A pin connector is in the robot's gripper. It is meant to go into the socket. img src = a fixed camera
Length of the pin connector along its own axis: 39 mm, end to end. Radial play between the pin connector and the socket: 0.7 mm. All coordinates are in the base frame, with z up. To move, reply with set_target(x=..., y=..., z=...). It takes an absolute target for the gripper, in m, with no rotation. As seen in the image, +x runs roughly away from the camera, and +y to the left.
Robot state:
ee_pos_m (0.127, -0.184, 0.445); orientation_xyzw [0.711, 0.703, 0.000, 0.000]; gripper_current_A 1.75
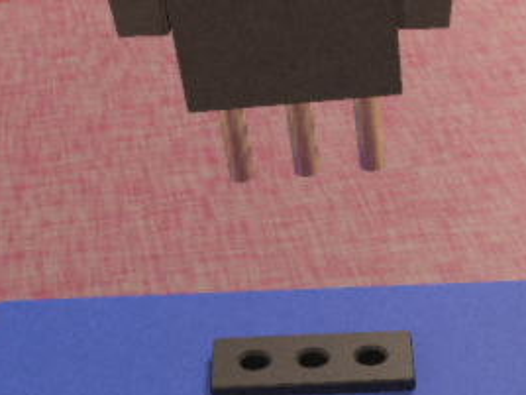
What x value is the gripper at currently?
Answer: 0.127

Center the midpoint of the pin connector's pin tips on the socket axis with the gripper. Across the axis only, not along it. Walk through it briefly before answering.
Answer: Now at (0.127, -0.184, 0.445)
Move by (-0.001, 0.002, 0.000)
x: 0.127 - 0.001 = 0.126
y: -0.184 + 0.002 = -0.182
z: 0.445 + 0.000 = 0.445
Final answer: set_target(x=0.126, y=-0.182, z=0.445)
